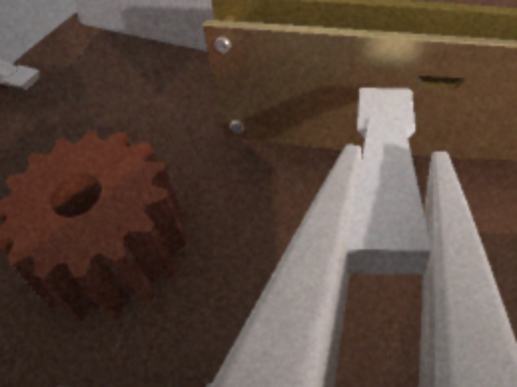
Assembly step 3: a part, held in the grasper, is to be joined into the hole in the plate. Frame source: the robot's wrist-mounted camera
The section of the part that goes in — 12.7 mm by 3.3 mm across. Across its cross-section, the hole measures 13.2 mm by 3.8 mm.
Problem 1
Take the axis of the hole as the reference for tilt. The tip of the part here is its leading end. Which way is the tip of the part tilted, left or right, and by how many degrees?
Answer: Left, 5 degrees
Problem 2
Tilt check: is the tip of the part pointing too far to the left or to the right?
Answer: left
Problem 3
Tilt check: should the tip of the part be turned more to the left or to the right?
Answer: right
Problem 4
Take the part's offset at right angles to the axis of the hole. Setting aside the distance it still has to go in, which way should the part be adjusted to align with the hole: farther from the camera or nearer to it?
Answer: Farther
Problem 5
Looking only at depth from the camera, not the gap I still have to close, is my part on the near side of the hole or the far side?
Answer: It's on the near side.
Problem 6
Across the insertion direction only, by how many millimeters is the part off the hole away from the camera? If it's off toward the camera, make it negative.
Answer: -1.2 mm
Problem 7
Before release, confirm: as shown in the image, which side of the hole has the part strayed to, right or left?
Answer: Left
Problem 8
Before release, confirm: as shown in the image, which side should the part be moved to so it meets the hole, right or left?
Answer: Right
